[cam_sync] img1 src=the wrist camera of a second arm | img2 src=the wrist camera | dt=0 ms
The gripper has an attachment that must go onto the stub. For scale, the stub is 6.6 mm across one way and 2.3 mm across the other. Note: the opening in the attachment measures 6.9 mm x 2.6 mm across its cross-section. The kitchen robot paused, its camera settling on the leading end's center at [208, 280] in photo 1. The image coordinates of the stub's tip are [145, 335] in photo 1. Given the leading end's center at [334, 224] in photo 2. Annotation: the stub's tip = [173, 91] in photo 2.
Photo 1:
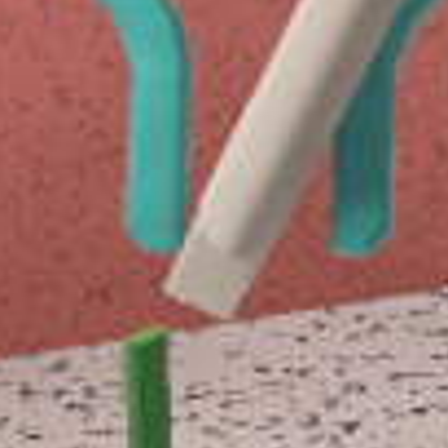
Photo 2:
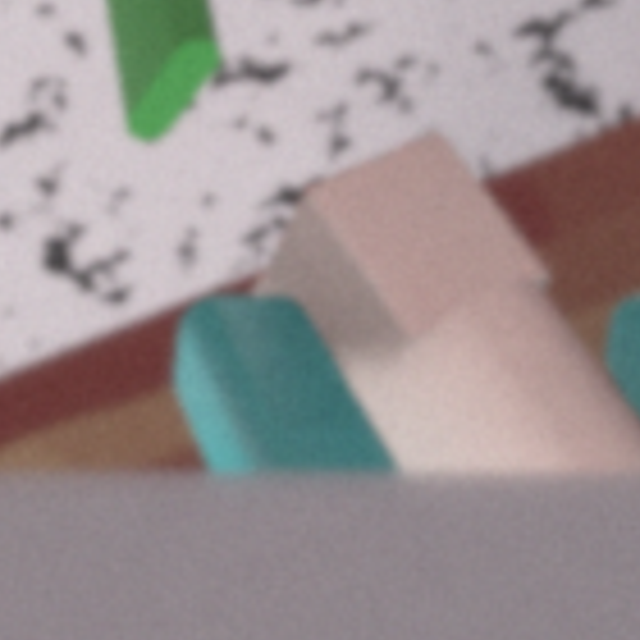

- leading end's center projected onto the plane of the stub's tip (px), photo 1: [209, 343]
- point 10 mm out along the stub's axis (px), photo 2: [201, 245]
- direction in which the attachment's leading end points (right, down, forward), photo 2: [-0.45, -0.81, 0.38]

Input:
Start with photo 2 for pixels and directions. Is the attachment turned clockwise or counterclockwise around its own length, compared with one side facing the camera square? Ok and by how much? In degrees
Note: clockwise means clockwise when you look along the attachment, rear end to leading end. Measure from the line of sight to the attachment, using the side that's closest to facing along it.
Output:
31.5° clockwise
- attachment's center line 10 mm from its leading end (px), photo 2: [460, 401]

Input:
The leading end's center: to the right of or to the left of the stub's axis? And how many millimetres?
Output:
5.8 mm right

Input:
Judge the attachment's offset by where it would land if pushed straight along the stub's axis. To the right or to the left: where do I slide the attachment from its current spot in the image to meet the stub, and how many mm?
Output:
To the left, 5.8 mm

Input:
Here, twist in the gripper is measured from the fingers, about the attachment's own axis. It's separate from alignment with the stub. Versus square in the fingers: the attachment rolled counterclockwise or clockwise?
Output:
clockwise

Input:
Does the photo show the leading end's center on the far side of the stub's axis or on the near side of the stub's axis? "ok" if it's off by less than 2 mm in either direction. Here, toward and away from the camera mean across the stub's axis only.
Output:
far side

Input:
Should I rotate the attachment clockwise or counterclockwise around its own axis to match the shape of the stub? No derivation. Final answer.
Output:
clockwise

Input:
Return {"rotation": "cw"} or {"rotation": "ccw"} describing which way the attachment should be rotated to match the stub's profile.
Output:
{"rotation": "cw"}

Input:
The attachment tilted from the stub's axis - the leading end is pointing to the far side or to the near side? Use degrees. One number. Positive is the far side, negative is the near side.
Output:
-23.1

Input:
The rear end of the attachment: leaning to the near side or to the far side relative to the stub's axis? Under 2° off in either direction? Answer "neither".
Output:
far side
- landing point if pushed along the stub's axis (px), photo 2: [311, 127]

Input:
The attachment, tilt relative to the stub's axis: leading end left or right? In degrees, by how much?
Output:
21.0° left
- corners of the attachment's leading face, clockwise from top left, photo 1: [186, 235], [252, 267], [230, 326], [162, 293]
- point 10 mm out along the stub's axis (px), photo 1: [142, 239]

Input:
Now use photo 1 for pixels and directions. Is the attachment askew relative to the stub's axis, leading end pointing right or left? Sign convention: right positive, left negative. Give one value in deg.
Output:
-24.0

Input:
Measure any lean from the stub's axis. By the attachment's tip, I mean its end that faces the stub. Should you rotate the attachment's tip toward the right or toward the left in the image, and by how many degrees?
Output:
Toward the right, 24.0°

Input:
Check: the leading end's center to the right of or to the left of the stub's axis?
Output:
right

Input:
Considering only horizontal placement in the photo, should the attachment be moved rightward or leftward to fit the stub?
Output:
It should be moved leftward.
